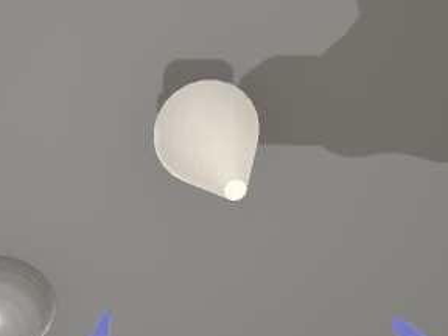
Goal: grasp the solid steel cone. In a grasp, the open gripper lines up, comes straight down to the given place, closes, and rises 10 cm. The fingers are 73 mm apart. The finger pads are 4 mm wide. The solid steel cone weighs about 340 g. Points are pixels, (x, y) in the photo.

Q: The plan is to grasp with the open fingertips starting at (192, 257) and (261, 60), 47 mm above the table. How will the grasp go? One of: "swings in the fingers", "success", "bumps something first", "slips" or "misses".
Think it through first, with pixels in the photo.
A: Way in: clear.
The fingers overlap it by 22 mm from their tips.
Width at the pads: 18 mm
Once gripped, the pads press on it about 15° from head-on.
Weight: about 340 g
Center of mass: (212, 147), 0 mm horizontally from the middle of where it's gripped
The pads can hold that.
Answer: success
